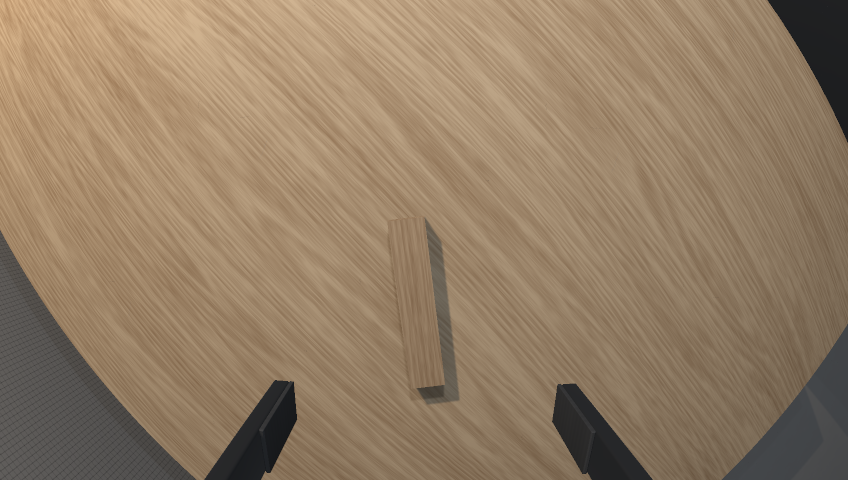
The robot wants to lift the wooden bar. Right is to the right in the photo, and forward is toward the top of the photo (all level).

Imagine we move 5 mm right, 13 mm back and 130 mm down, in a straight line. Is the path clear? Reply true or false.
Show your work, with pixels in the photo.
Path of the gripper's tip: [426, 406] to [429, 329]
Height above the table: 169 mm to 39 mm
Nothing is in the way.
Answer: true

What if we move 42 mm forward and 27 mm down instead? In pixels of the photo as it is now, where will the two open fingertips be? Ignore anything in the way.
[305, 275] and [542, 279]

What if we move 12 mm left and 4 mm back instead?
[266, 408] and [521, 415]
